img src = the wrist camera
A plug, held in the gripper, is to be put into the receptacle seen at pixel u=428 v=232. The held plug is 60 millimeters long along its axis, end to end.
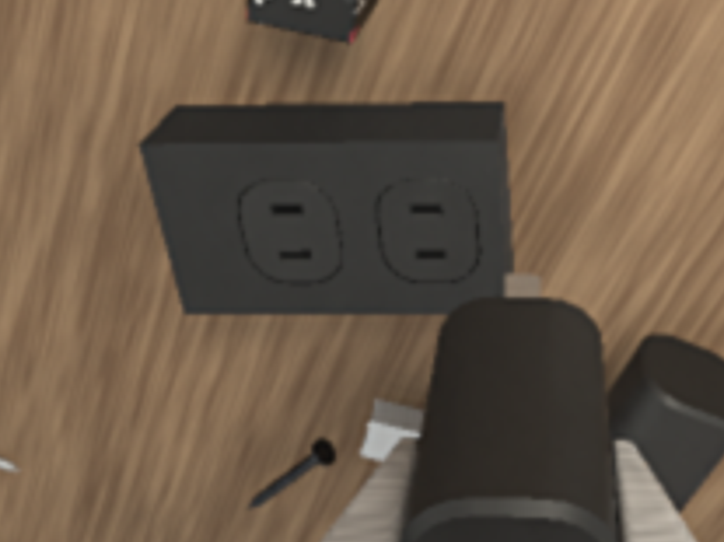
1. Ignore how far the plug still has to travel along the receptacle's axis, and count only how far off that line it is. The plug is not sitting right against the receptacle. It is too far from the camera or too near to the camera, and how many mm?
Too near to the camera, by 13.4 mm.
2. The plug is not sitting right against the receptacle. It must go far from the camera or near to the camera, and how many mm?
Far from the camera, by 13.4 mm.
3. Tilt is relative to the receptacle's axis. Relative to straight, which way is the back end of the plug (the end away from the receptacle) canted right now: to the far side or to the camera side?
Camera side
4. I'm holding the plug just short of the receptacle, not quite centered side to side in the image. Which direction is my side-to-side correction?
Leftward.
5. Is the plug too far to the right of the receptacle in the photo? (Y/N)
Y
